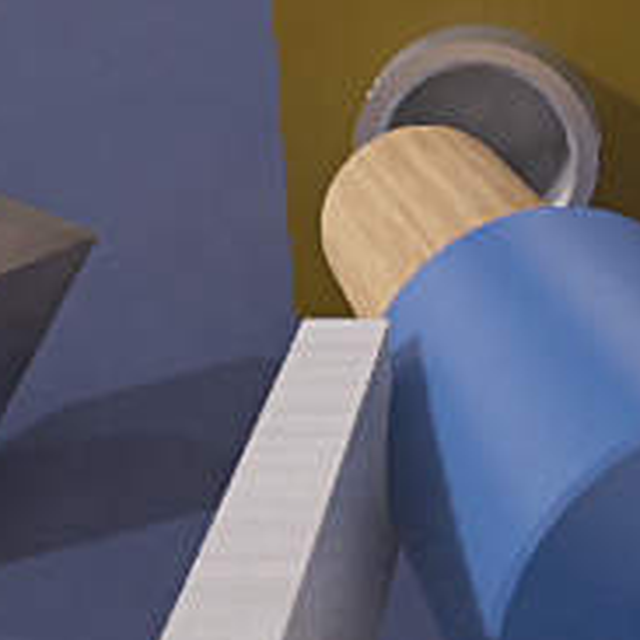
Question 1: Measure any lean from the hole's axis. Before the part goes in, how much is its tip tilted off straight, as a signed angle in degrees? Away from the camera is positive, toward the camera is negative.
+10°

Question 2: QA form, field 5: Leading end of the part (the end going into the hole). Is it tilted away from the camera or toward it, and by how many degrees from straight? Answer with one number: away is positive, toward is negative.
10°

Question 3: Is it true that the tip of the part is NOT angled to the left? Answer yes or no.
no

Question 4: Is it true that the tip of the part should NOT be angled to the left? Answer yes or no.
yes

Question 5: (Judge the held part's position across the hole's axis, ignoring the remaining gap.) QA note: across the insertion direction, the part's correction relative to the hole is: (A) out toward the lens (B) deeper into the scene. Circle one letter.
A

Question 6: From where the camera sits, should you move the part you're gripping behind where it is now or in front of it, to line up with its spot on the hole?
In front

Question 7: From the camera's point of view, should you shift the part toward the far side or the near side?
The near side

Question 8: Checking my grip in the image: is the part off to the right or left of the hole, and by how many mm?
Left, 4.3 mm
